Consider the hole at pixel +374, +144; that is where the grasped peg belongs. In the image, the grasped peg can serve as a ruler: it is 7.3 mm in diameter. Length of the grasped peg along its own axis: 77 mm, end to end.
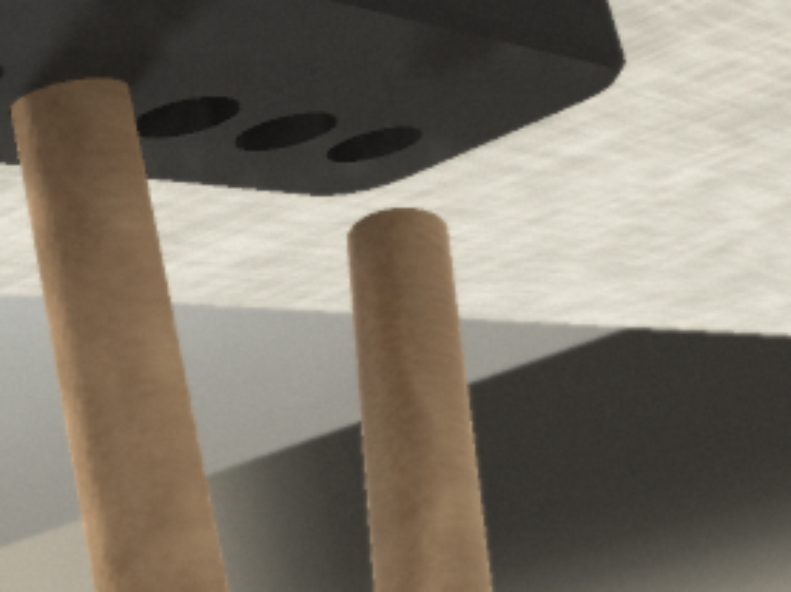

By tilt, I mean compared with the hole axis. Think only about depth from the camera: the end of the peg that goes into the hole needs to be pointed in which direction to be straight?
Toward the camera
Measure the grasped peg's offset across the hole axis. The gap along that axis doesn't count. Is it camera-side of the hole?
Yes.
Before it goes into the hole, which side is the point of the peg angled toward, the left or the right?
It's angled toward the right.
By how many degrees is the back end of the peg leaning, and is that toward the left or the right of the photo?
7°, toward the left.
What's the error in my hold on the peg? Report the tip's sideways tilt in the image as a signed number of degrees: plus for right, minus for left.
7°
